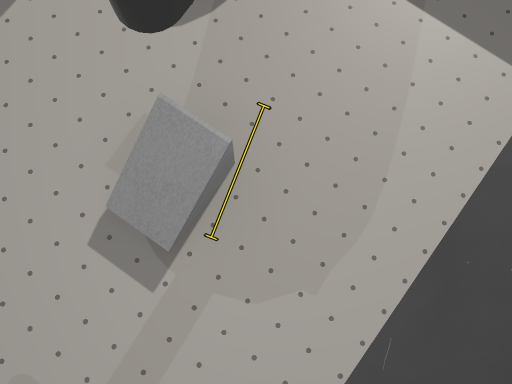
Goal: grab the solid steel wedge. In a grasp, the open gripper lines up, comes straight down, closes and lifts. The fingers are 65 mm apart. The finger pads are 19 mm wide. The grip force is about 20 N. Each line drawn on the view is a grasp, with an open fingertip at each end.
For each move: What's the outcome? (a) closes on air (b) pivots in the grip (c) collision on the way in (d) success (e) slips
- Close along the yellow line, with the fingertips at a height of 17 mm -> e
